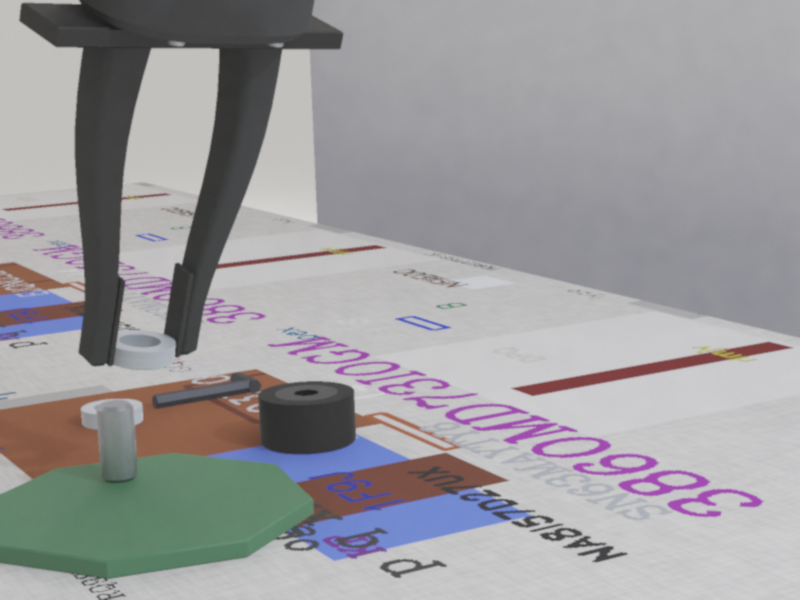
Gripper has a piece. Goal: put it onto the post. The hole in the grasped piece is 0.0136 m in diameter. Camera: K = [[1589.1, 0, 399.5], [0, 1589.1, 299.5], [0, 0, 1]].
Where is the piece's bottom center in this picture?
[138, 358]

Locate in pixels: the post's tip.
[114, 403]

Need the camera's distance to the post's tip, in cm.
52.3 cm

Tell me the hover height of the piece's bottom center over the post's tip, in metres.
0.0126 m

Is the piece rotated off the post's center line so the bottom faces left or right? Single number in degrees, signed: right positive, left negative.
-7

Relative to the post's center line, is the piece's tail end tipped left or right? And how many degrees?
Right, 7°

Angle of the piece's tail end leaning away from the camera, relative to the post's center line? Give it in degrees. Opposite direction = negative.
-6

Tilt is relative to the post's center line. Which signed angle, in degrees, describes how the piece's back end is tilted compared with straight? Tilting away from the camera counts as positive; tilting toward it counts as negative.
-6°

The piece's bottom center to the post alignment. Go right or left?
Left

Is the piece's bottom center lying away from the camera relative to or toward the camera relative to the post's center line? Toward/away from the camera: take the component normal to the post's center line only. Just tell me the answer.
Away

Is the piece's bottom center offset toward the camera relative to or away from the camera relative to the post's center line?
Away
